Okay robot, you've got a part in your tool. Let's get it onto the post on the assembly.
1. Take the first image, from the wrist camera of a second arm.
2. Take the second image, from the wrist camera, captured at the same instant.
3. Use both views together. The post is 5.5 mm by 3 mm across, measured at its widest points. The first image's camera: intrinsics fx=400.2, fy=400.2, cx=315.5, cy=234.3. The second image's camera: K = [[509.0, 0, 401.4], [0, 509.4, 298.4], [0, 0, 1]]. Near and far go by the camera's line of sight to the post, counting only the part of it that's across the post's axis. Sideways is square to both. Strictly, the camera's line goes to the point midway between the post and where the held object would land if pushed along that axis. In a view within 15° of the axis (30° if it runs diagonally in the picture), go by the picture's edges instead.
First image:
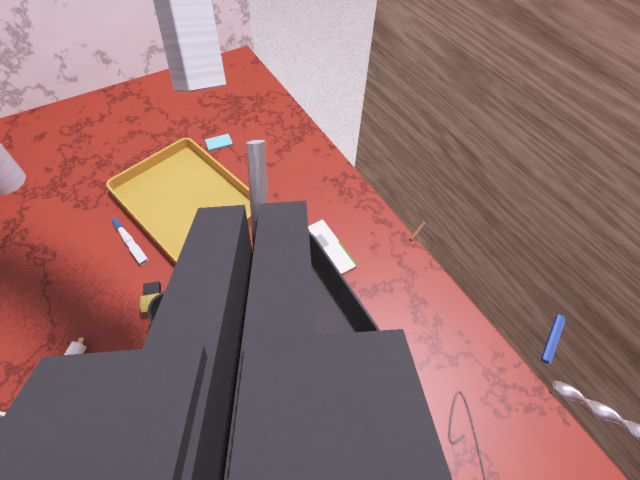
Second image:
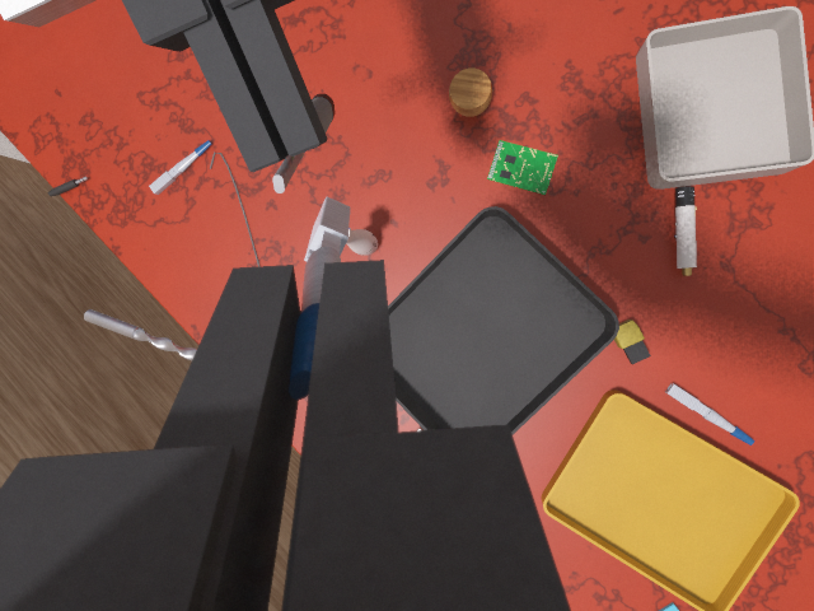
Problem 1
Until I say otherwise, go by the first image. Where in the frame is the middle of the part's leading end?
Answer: [200, 88]
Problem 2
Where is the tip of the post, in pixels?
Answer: [255, 141]
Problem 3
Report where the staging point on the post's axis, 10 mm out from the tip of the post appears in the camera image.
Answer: [253, 92]
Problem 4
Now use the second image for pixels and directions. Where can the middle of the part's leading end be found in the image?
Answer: [331, 217]
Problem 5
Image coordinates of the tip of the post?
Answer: [278, 184]
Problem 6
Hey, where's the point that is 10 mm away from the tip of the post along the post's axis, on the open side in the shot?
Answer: [271, 196]
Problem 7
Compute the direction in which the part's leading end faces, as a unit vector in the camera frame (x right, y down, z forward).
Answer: [-0.07, -0.45, 0.89]
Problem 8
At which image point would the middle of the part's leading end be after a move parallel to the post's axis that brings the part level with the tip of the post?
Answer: [335, 203]
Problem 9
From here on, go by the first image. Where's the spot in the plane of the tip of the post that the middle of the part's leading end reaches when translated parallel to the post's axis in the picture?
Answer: [205, 134]
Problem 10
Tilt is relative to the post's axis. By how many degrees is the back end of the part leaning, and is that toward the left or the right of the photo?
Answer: 6°, toward the left.
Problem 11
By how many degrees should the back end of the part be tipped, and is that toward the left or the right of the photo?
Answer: 6°, toward the right.
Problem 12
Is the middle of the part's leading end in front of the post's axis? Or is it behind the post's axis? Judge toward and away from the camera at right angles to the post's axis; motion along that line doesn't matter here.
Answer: Behind
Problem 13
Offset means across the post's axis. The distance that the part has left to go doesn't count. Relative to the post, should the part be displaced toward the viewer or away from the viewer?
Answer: Toward the viewer
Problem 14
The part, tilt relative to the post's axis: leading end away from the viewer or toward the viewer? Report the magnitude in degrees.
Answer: Away, 3°
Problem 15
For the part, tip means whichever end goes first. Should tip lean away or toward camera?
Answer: toward
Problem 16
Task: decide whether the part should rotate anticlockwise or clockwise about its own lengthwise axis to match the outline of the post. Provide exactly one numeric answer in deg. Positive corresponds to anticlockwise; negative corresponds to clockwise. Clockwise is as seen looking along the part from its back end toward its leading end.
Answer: +28
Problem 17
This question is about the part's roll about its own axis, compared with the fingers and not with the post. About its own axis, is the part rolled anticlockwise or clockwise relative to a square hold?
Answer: Clockwise
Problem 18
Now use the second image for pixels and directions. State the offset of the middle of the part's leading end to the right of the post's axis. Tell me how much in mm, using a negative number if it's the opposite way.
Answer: +16.9
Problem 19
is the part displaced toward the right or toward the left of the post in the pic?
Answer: toward the right
